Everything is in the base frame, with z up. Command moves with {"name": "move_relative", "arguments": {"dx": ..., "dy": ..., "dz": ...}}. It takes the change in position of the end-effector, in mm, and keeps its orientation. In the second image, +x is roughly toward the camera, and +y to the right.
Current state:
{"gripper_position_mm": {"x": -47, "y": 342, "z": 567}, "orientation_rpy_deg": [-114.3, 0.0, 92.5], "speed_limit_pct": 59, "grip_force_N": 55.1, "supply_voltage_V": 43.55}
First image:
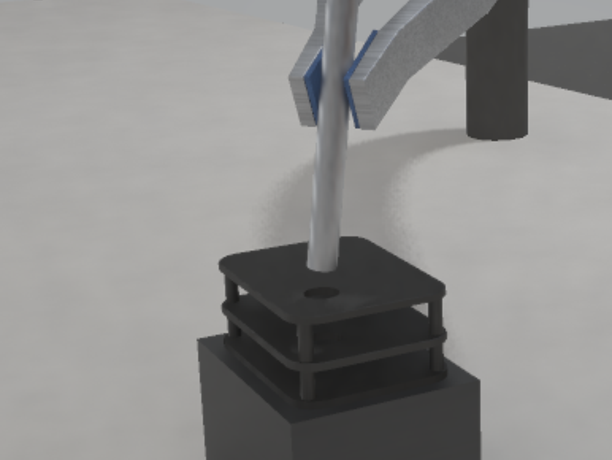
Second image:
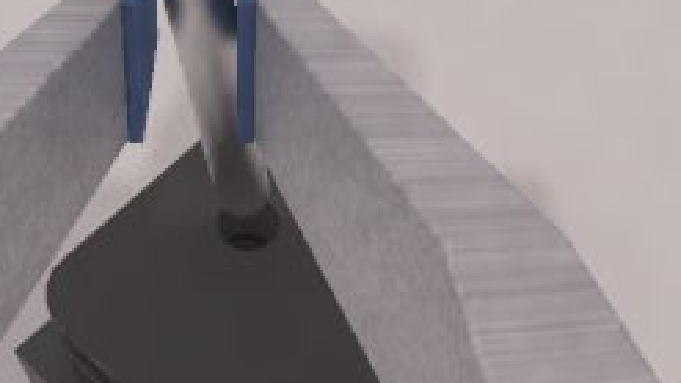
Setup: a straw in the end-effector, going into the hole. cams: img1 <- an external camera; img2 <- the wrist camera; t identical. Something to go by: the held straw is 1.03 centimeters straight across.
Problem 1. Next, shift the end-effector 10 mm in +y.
{"name": "move_relative", "arguments": {"dx": 0, "dy": 10, "dz": 0}}
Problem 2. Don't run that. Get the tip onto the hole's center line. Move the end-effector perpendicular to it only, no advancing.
{"name": "move_relative", "arguments": {"dx": 1, "dy": 1, "dz": 0}}
